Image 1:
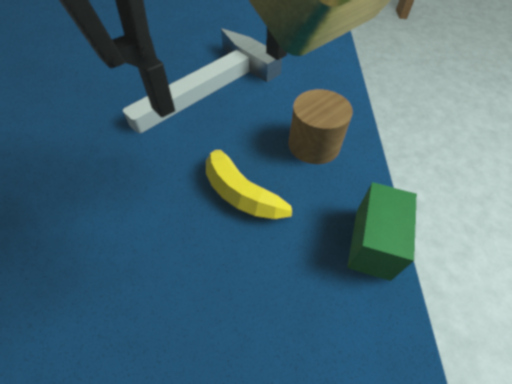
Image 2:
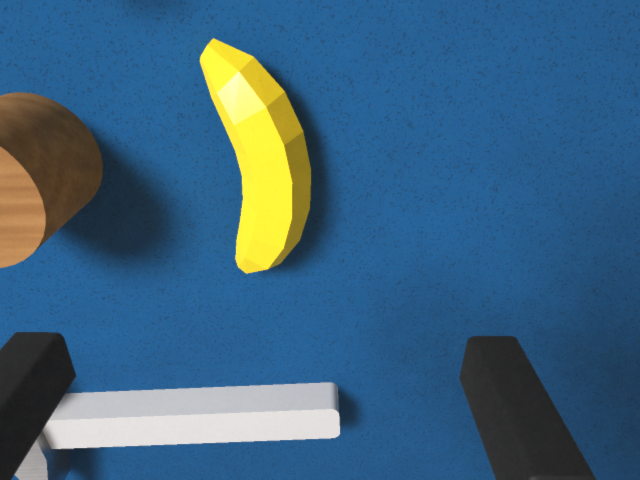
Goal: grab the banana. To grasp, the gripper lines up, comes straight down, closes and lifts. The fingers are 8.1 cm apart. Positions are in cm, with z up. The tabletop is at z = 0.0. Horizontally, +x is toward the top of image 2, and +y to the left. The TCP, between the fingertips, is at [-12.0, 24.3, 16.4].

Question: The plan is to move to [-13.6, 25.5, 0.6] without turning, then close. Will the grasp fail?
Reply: No

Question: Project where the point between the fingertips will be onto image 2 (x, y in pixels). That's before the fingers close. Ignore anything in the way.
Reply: [276, 169]

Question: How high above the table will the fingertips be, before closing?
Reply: 0.6 cm

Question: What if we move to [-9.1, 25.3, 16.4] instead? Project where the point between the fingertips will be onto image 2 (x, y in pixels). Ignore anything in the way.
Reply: [203, 229]

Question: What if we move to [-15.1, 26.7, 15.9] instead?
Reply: [177, 437]

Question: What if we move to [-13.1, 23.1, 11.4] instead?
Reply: [324, 272]
